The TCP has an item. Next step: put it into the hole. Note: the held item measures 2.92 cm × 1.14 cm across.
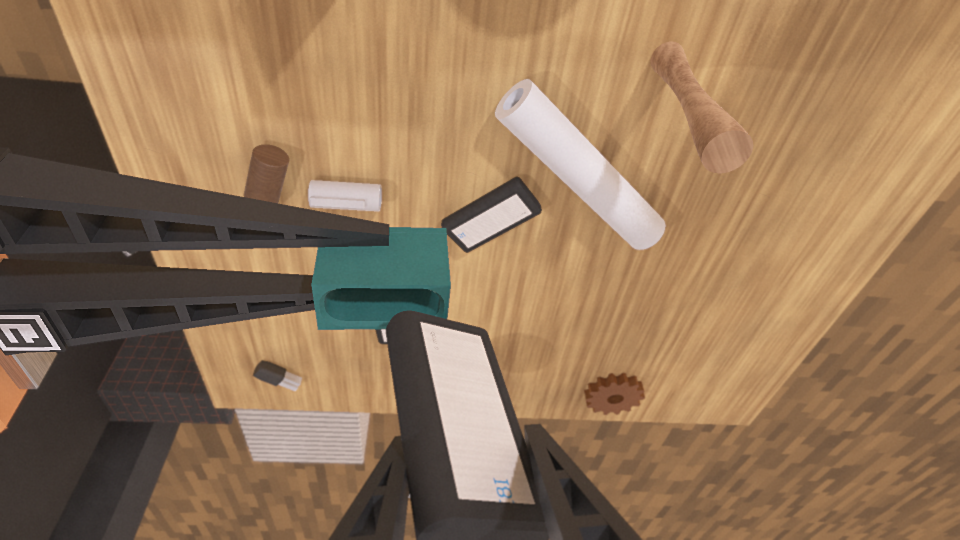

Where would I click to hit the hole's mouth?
(382, 308)

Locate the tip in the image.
(438, 331)

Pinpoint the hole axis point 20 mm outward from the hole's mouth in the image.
(380, 368)

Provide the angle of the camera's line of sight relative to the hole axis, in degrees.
47.5

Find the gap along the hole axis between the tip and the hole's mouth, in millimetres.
5.3

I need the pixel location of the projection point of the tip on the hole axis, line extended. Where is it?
(382, 322)

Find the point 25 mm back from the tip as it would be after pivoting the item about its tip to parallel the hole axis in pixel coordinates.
(442, 411)

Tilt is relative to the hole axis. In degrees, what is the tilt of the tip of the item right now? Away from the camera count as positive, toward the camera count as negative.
+4.7°

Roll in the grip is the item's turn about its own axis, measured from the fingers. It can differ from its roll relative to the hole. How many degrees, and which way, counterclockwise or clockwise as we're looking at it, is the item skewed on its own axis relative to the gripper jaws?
31.6 degrees clockwise

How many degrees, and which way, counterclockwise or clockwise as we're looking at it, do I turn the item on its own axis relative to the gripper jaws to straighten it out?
31.6 degrees counterclockwise

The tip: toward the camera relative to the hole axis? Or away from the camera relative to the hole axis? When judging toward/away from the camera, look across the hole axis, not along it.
away

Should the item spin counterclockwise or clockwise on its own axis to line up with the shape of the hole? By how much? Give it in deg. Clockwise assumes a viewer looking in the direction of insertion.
24.3 deg counterclockwise

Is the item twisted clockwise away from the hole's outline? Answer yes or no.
Yes

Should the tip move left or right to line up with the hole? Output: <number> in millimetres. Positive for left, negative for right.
+14.7

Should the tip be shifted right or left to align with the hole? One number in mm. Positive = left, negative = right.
+14.7
